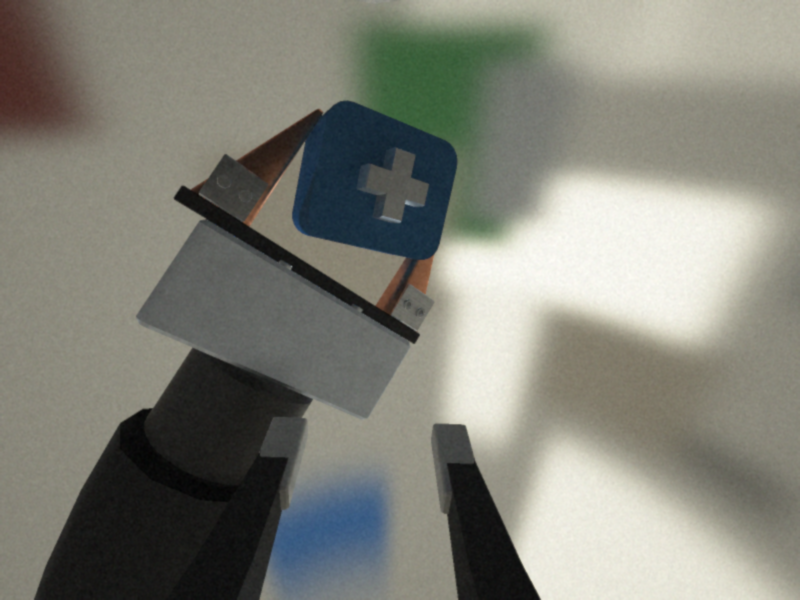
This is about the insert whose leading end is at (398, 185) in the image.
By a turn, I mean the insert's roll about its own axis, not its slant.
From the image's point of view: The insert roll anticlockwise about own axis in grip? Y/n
Yes
